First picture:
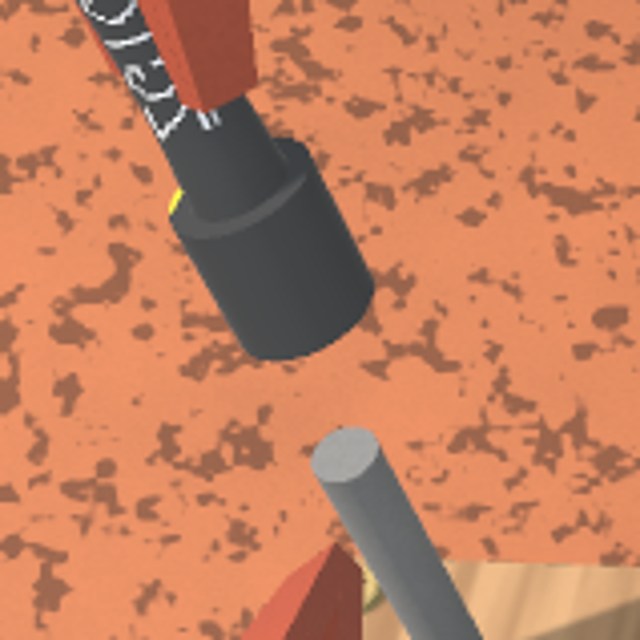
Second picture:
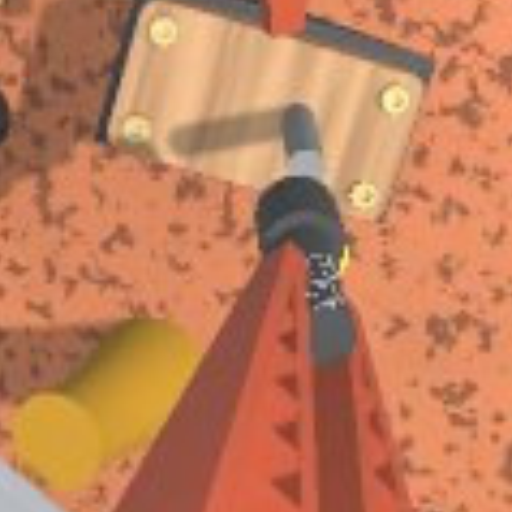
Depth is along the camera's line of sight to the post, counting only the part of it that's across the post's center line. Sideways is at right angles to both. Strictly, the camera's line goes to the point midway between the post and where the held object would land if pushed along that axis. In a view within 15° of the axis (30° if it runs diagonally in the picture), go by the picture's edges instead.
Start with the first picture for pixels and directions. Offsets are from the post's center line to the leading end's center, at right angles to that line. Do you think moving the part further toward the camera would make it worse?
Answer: No
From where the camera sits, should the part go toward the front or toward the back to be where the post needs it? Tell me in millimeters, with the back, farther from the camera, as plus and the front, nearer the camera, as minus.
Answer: -2.2 mm
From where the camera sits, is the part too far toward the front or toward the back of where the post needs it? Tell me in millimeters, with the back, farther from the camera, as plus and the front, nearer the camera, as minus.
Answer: +2.2 mm
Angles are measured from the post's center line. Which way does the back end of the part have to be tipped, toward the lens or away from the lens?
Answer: Toward the lens
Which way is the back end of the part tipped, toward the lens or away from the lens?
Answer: Away from the lens
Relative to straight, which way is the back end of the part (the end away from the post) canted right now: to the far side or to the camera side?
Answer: Far side
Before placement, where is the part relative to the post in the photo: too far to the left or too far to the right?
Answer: It's too far to the right.
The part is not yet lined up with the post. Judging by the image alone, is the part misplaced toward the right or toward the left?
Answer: Toward the right
